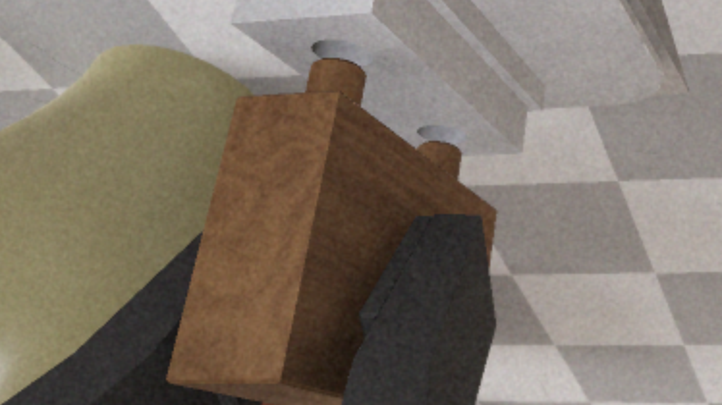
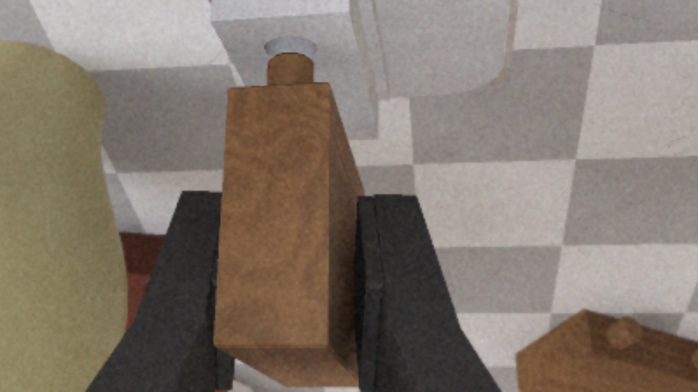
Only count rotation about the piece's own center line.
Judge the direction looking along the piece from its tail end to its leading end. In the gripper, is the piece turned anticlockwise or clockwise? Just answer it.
Anticlockwise
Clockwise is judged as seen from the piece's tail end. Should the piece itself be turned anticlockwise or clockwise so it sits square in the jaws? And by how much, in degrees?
Clockwise, 10 deg
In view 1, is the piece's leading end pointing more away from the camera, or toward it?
Away
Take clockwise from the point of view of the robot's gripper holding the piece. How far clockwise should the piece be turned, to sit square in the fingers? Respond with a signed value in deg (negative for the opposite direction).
10
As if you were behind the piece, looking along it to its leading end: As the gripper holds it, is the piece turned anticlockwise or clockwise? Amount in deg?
Anticlockwise, 10 deg
